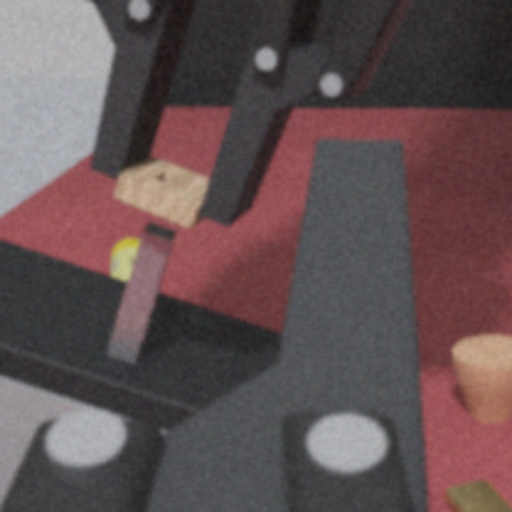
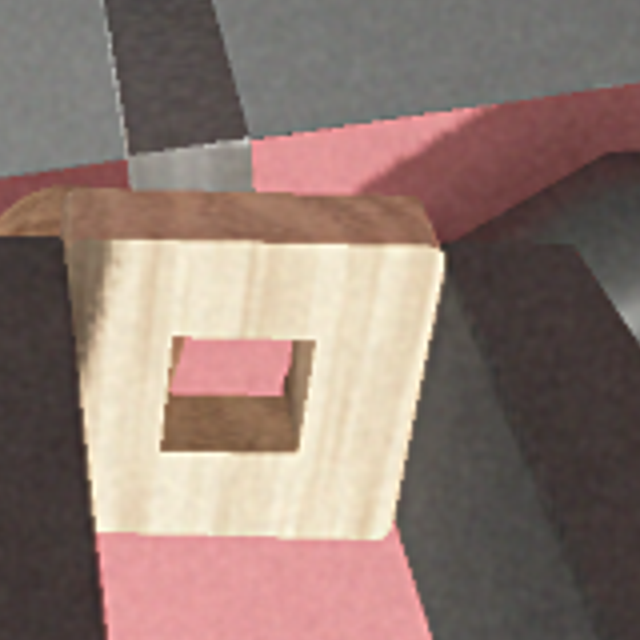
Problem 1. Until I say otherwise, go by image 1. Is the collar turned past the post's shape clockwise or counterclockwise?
clockwise
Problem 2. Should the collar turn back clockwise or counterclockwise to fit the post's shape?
counterclockwise
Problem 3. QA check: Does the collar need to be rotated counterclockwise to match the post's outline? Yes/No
Yes
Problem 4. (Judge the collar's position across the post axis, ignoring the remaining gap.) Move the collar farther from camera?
Yes
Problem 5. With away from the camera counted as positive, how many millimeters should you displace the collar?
4.4 mm
